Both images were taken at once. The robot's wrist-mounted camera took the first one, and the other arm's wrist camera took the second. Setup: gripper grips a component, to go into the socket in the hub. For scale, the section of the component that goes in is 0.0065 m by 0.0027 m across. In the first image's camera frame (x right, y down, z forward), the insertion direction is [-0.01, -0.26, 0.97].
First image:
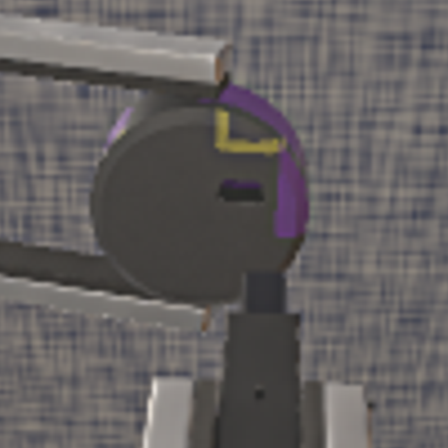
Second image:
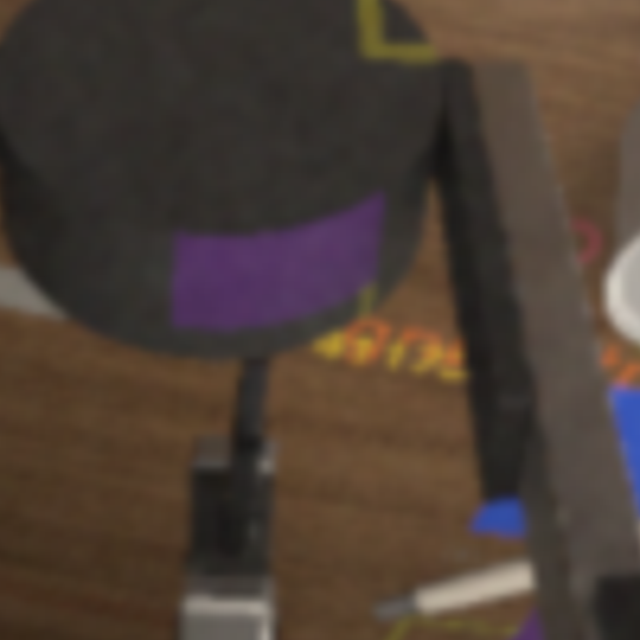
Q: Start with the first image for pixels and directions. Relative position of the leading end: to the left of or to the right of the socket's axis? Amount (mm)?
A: Right, 4 mm
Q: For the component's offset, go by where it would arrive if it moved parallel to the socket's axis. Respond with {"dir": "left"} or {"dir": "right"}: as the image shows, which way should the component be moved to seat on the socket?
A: {"dir": "left"}
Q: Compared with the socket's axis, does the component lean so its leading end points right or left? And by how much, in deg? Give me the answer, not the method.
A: 0 deg
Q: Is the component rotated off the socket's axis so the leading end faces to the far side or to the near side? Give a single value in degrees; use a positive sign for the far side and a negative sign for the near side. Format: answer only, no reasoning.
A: -2
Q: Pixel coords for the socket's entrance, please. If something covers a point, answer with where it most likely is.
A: (240, 191)
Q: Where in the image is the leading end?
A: (264, 279)
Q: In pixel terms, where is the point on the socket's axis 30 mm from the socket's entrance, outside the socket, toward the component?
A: (232, 277)
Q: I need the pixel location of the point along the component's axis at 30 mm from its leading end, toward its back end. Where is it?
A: (259, 403)
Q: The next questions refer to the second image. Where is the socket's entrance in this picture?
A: (269, 162)
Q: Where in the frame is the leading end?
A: (258, 344)
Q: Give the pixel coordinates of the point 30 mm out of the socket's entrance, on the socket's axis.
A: (257, 378)
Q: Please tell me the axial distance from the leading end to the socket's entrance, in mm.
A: 30 mm
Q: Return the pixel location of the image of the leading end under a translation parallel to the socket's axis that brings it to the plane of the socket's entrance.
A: (269, 128)
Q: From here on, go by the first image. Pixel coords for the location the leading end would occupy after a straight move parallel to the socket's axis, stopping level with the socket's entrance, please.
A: (268, 193)
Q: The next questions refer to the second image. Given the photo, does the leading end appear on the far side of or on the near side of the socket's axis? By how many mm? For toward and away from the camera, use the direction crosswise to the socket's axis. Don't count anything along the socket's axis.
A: Far side, 4 mm
